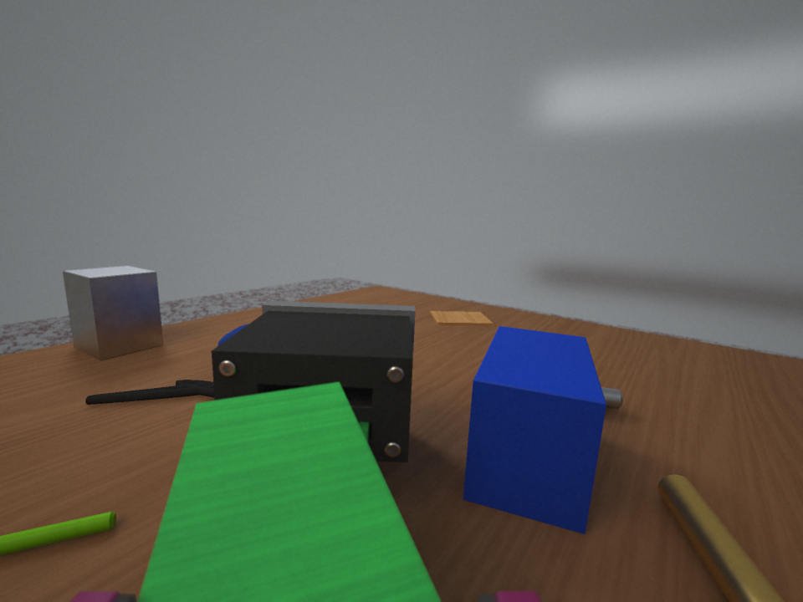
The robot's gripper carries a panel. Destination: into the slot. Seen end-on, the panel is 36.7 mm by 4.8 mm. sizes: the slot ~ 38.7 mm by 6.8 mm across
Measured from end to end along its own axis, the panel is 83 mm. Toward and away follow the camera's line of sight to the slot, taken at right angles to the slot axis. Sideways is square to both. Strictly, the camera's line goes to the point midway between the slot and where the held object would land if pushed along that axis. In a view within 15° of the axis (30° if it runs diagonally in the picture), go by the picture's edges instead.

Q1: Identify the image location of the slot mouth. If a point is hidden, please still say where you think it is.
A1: [314, 395]

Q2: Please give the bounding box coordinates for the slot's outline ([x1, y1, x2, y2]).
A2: [257, 384, 372, 407]

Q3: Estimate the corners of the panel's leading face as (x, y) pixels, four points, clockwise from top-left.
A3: [196, 402], [338, 381], [339, 396], [198, 419]

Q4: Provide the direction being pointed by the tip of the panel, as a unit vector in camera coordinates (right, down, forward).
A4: [-0.34, -0.23, 0.91]

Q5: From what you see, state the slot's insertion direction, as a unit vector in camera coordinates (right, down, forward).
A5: [0.00, -0.22, 0.98]

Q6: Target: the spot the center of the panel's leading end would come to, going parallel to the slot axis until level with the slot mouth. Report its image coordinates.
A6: [295, 366]

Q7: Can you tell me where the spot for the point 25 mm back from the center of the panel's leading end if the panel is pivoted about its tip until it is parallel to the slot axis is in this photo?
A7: [234, 454]

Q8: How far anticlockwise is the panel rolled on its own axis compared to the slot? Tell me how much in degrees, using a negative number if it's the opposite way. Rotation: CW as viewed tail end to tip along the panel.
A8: 2.3

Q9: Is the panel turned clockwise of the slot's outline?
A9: No.

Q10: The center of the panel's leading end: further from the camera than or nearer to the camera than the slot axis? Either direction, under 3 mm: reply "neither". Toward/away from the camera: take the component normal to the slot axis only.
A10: Nearer

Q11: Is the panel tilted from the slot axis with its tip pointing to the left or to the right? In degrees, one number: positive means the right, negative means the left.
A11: -18.0

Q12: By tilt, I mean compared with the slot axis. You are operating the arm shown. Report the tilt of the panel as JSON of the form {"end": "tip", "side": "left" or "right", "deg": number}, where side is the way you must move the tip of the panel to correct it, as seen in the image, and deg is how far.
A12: {"end": "tip", "side": "right", "deg": 18.0}
